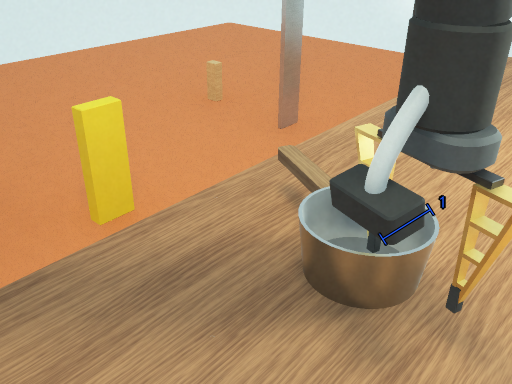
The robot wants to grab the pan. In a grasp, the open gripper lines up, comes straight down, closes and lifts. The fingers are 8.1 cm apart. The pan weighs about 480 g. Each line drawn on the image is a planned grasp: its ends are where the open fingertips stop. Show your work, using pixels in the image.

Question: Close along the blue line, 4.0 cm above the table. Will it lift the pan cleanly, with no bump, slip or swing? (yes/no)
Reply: Open fingertips: (382, 239) and (430, 209)
Way in: clear.
The fingers overlap it by 2.1 cm from their tips.
Width at the pads: 0.8 cm
Once gripped, the pads press on it about 20° from head-on.
Weight: about 480 g
Center of mass: (357, 244), 5.9 cm horizontally from the middle of where it's gripped
That's more twist than the pads can resist.
Answer: no
